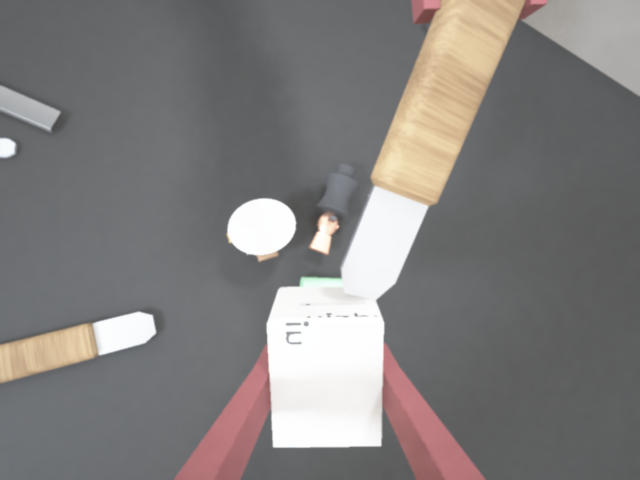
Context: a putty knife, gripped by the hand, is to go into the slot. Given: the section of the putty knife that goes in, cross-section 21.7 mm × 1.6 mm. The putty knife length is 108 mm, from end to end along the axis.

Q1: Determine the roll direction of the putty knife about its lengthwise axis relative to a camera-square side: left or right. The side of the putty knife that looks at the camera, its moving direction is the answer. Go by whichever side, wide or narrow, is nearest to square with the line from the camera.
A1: right
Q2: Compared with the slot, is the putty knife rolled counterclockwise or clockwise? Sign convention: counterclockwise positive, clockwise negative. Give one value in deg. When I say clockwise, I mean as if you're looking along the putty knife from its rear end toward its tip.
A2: 18.7
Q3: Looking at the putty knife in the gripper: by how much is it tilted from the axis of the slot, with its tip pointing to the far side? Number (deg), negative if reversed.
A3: -1.8
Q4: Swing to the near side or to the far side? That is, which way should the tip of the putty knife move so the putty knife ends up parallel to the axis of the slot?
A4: far side
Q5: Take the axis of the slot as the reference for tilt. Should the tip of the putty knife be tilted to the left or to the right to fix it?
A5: The tip should be tilted to the right.
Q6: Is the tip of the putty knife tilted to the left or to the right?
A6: The tip is tilted to the left.
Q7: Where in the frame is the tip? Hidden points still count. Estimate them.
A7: x=359, y=296
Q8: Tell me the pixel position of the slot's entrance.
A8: x=332, y=303
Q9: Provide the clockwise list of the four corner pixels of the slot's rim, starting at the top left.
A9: x=300, y=302, x=364, y=301, x=365, y=304, x=300, y=305
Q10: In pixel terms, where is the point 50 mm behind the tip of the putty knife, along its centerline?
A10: x=417, y=158
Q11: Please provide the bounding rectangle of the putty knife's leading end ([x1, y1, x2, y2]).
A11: [343, 291, 375, 300]
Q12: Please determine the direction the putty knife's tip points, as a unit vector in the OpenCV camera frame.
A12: [-0.35, 0.92, 0.19]
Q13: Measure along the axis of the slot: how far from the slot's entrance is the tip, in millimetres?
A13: 3 mm
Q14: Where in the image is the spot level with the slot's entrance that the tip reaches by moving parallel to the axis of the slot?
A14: x=359, y=302
